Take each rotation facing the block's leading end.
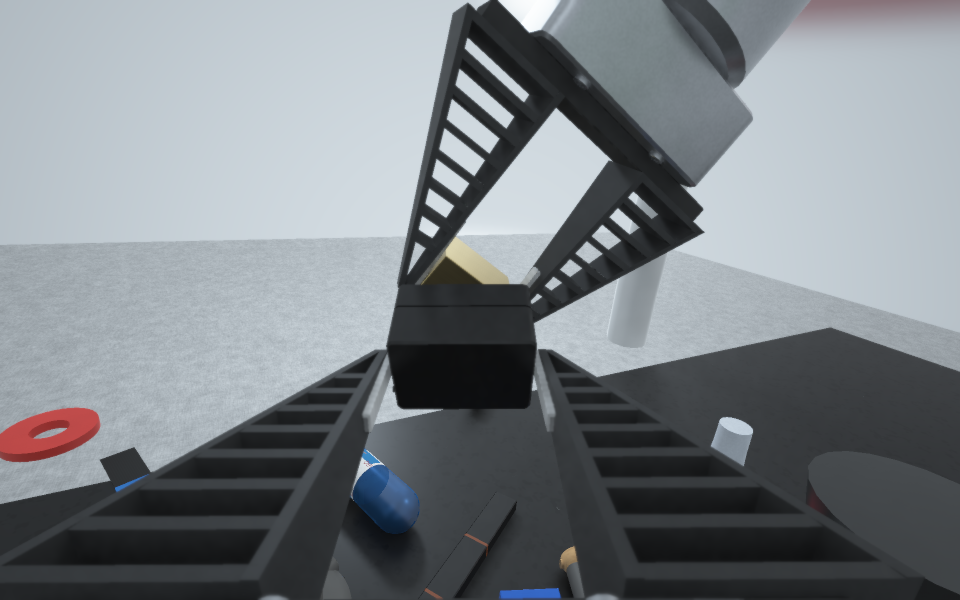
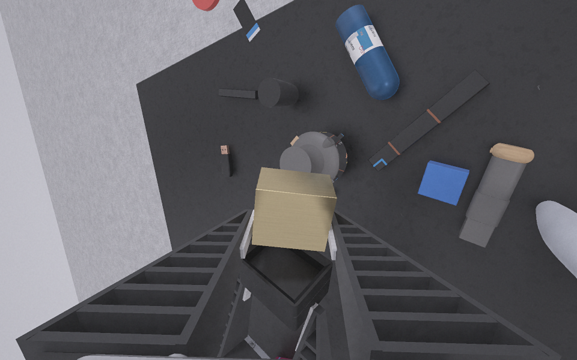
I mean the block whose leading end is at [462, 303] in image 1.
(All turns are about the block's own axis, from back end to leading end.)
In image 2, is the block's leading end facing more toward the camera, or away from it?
away

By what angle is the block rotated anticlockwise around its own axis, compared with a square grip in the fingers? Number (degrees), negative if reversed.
-2
